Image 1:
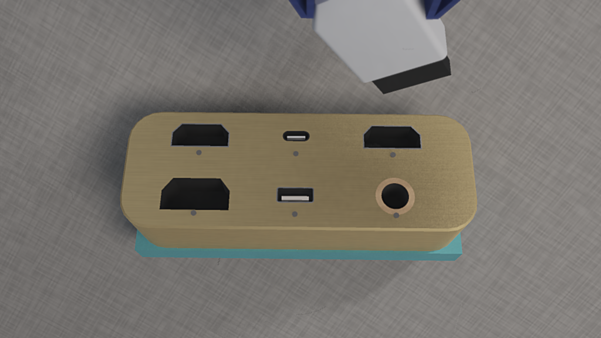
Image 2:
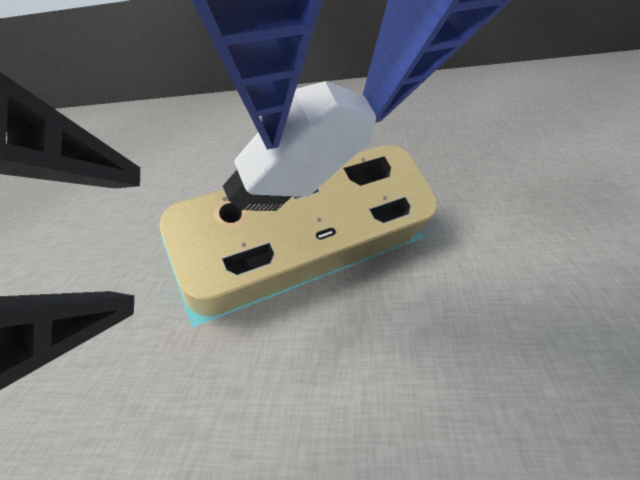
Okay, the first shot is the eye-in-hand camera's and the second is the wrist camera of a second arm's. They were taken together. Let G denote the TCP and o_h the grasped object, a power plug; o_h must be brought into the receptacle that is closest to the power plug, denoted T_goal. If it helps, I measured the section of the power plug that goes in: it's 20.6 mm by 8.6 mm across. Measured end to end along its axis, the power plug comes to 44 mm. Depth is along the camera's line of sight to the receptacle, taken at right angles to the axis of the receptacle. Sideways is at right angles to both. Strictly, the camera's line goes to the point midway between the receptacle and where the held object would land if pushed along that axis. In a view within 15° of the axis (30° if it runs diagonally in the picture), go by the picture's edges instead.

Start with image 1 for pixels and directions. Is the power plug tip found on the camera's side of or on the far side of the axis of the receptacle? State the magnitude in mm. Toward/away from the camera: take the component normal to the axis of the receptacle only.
Camera's side, 1.6 mm
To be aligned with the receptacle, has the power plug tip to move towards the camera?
No
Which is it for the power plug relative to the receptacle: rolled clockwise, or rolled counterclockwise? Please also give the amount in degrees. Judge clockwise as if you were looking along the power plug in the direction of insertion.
0 degrees
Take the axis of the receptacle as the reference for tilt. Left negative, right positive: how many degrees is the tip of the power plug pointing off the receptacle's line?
30°
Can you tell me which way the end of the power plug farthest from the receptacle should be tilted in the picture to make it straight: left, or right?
Right
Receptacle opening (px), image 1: (391, 137)
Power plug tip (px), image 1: (415, 72)
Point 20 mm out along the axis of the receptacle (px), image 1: (400, 111)
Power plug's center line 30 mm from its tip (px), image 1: (371, 14)
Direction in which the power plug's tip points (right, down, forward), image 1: [0.53, 0.35, 0.77]
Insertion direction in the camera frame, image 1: [0.00, 0.38, 0.93]
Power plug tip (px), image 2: (254, 199)
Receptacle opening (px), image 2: (250, 259)
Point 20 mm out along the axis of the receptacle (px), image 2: (252, 239)
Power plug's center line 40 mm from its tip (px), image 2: (341, 111)
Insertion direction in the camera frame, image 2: [-0.20, 0.41, 0.89]
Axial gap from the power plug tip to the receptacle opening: 46.8 mm
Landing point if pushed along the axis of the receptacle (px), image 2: (249, 256)
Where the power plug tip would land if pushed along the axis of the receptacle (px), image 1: (391, 141)
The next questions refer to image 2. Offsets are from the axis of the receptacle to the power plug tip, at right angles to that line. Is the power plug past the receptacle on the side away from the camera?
Yes
